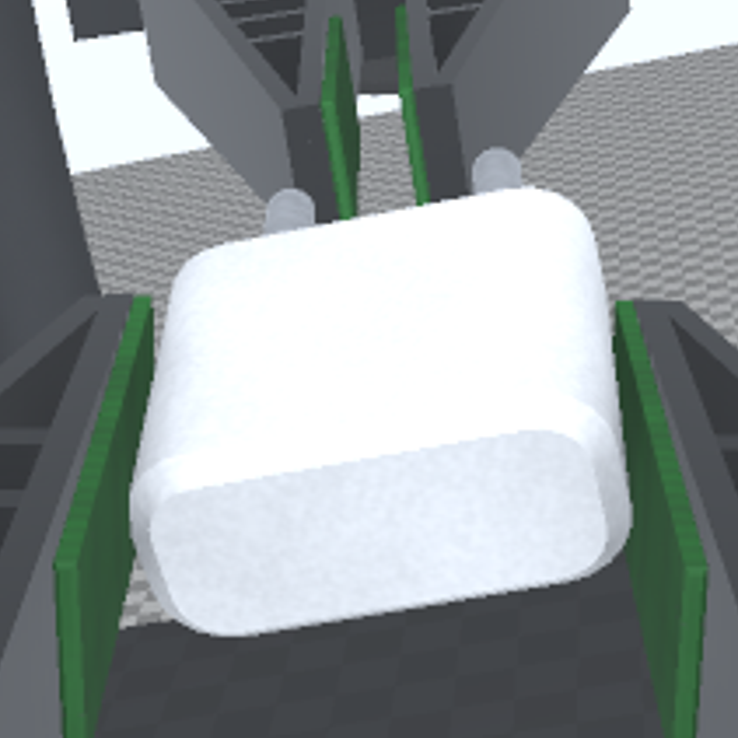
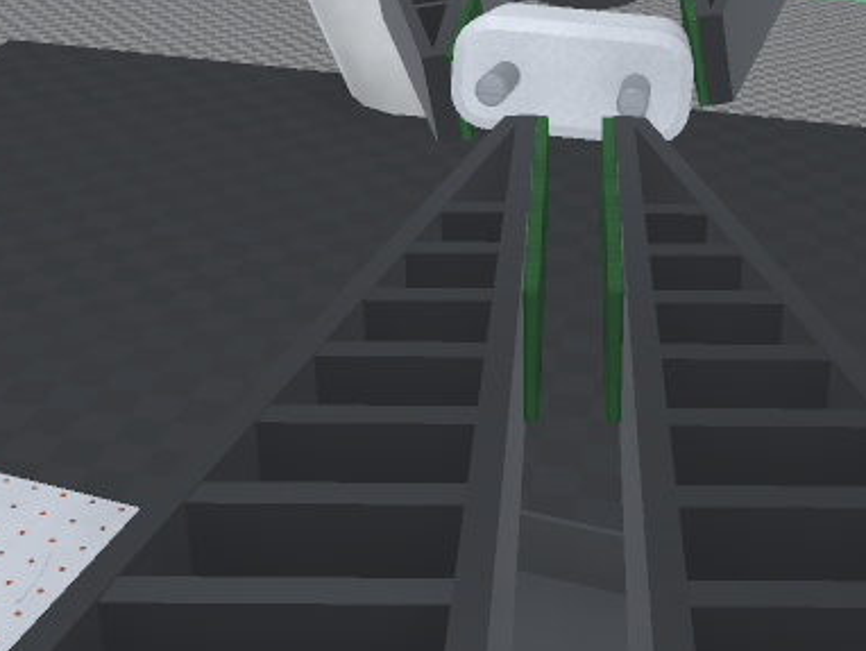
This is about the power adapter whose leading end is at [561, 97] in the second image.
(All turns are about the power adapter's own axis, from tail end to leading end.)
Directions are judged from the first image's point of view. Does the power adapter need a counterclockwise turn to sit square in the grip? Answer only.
No
